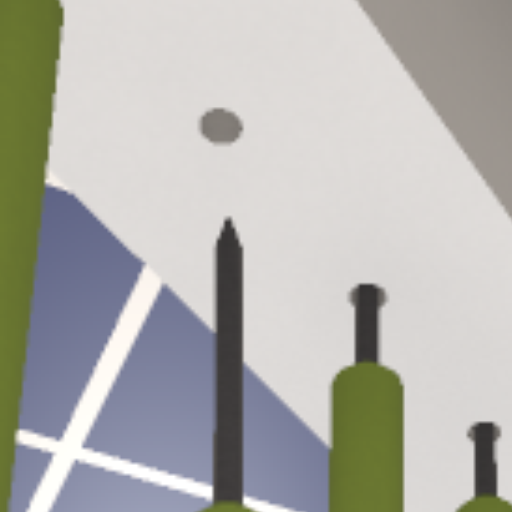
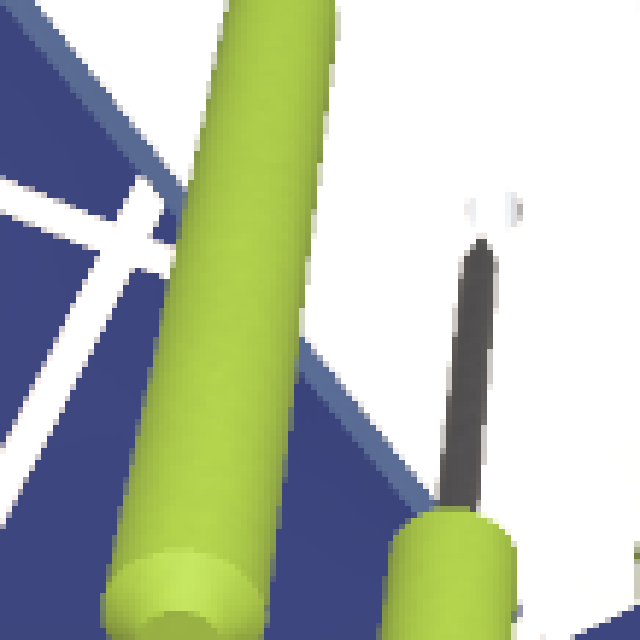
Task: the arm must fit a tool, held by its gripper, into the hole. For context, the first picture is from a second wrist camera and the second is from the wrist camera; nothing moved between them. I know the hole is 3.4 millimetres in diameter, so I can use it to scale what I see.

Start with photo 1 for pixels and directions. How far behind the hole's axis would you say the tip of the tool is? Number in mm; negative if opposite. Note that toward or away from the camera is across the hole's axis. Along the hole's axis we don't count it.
2.3
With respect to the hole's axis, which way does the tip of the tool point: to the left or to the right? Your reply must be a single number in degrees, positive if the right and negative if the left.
-2.3
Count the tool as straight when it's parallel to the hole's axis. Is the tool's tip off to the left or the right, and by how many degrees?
The left, 2.3°
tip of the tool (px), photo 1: (228, 217)
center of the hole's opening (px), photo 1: (220, 126)
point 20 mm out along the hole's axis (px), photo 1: (209, 326)
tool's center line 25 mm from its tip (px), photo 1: (228, 478)
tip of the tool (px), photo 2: (481, 237)
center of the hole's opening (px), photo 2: (494, 210)
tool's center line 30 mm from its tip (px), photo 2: (452, 564)
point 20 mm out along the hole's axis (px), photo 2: (493, 400)
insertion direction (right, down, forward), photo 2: [0.01, -0.43, 0.90]
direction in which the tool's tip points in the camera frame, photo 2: [0.05, -0.44, 0.90]
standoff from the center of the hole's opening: 7.0 mm
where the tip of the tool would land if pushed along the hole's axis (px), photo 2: (482, 176)
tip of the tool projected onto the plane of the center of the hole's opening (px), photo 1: (232, 151)
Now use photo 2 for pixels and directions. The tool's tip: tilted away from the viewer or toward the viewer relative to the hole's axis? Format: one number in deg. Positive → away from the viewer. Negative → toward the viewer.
-0.1
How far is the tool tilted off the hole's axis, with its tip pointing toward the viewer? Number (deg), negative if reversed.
0.1
